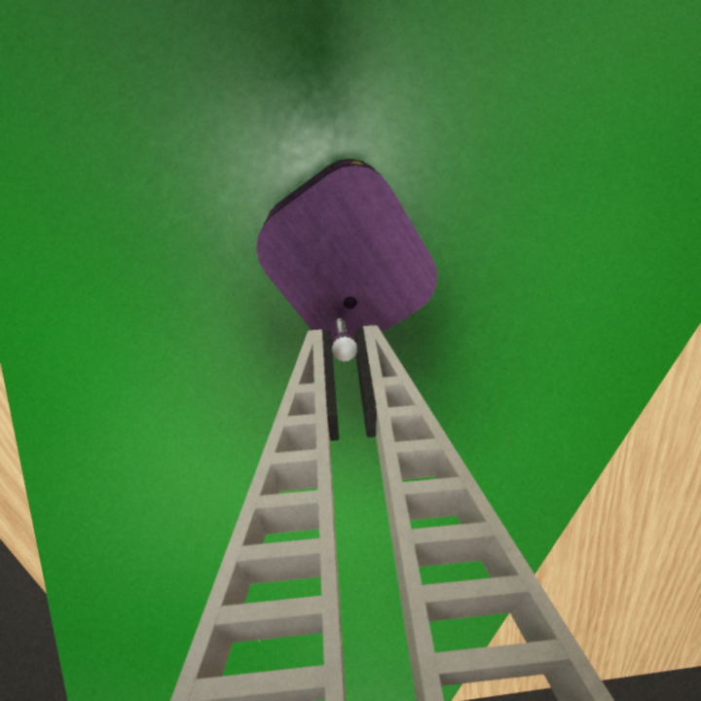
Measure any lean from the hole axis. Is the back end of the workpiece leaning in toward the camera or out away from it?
toward
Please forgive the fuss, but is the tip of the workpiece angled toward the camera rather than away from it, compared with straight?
No
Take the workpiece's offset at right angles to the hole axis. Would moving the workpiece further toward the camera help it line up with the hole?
Yes
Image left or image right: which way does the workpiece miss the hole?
Image left
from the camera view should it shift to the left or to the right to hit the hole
to the right
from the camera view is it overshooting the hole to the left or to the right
to the left
